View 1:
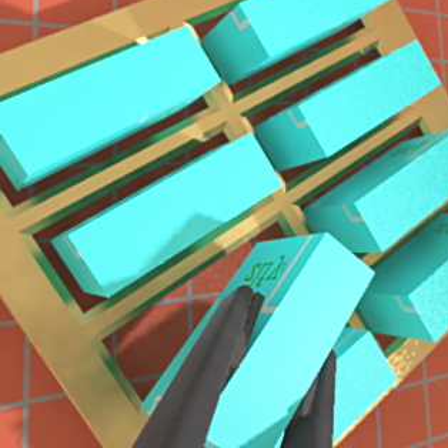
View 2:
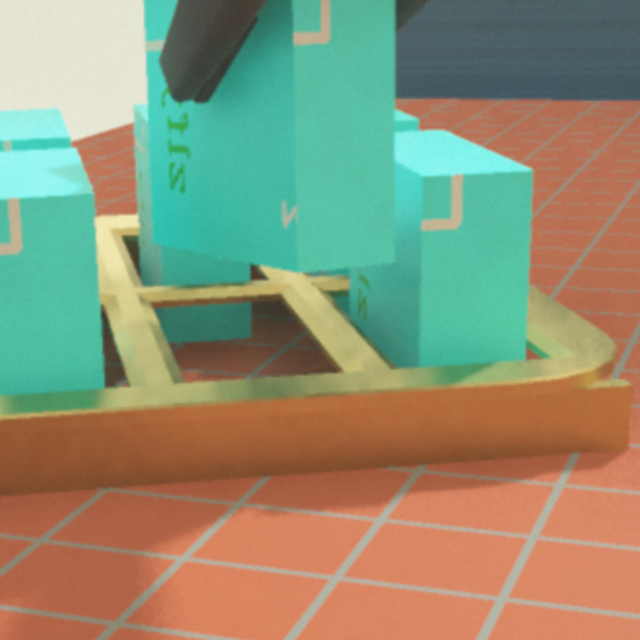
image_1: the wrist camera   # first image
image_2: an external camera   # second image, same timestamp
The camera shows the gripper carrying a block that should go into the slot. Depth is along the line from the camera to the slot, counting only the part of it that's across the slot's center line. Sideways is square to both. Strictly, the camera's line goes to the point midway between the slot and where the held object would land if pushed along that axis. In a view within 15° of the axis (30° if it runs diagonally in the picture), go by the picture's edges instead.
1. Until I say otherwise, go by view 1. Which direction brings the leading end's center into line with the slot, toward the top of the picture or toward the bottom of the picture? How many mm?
5 mm up
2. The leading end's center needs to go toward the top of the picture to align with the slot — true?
Yes
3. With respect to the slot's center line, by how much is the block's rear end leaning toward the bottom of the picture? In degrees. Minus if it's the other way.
-3
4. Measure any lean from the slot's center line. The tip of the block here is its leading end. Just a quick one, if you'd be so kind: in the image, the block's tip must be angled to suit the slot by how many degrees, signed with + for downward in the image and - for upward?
-3°
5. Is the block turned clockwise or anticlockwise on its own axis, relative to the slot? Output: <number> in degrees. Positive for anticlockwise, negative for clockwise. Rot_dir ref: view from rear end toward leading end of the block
+20
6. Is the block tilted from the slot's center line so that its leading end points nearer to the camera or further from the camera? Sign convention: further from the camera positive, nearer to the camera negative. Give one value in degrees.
-3
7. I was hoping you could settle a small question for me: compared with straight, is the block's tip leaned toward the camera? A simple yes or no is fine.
Yes
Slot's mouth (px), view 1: (220, 310)
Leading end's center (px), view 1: (227, 335)
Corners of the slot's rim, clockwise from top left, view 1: (101, 340), (279, 220), (317, 285), (151, 415)
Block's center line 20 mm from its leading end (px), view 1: (263, 339)
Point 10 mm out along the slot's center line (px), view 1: (233, 312)
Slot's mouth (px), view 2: (238, 327)
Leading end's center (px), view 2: (265, 252)
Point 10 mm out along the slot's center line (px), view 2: (237, 260)
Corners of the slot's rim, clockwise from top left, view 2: (149, 294), (280, 286), (348, 367), (186, 378)
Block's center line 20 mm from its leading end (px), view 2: (262, 108)
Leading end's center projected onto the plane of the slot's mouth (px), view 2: (266, 333)
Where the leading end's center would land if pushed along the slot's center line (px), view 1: (213, 331)
